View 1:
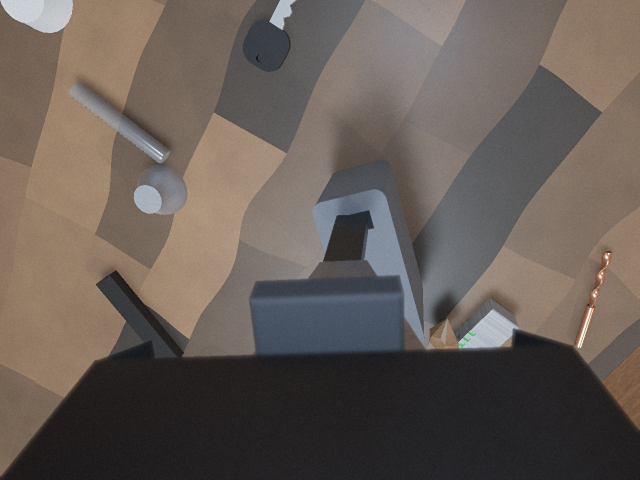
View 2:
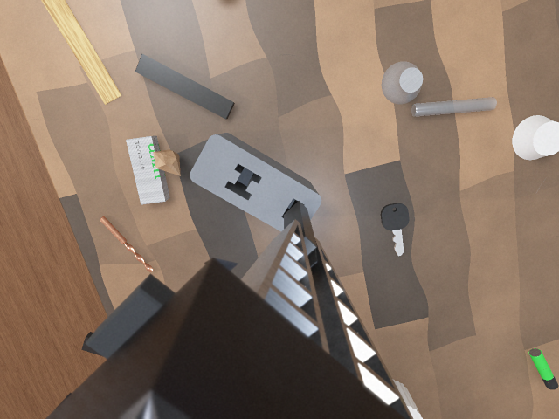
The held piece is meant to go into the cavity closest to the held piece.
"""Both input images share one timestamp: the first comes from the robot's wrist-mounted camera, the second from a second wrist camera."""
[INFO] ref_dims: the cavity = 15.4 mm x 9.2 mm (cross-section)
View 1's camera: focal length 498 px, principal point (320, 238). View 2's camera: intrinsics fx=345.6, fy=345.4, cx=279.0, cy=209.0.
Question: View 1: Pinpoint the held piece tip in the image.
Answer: (352, 222)
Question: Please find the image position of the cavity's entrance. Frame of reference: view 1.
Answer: (355, 222)
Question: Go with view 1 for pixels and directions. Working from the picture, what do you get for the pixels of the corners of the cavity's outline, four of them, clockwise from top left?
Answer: (337, 217), (369, 210), (374, 228), (342, 235)
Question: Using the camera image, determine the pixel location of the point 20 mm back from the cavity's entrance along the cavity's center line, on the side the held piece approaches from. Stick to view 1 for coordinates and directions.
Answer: (350, 239)
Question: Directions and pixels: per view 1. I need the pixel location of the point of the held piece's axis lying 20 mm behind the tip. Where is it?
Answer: (348, 240)
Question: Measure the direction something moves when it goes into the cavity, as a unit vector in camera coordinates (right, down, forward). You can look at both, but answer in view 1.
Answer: [0.17, -0.38, 0.91]
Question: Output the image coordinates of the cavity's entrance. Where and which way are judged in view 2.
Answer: (293, 211)
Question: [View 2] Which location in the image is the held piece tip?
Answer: (295, 211)
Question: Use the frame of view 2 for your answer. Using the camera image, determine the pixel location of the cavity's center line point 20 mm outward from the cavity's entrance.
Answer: (295, 218)
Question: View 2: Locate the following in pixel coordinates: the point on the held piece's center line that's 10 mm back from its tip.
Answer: (296, 215)
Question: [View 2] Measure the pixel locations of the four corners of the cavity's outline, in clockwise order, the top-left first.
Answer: (293, 198), (304, 204), (292, 223), (281, 217)
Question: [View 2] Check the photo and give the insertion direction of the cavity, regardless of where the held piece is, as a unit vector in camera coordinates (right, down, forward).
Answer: [-0.03, -0.24, 0.97]
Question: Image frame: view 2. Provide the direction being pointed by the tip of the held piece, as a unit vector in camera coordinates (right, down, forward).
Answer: [0.01, -0.24, 0.97]
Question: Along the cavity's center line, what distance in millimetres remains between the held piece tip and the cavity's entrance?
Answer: 2.1 mm
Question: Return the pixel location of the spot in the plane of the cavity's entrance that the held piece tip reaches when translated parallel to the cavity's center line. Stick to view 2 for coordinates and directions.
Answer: (295, 210)
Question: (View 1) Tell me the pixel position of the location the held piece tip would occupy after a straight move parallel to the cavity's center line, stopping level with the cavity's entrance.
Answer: (353, 221)
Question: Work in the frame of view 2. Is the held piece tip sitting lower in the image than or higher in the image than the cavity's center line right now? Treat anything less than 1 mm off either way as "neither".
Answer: neither
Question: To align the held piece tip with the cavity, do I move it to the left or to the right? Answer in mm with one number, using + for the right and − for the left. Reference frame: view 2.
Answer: -1.5
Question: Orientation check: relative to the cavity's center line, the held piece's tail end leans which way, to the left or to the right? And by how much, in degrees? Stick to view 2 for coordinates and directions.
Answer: 2° left
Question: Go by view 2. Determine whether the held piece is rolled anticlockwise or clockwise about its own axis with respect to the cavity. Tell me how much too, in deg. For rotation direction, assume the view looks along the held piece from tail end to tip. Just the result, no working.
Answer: 13° clockwise
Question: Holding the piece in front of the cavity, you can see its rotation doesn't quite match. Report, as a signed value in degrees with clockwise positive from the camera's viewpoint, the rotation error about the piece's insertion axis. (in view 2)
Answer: +13 degrees
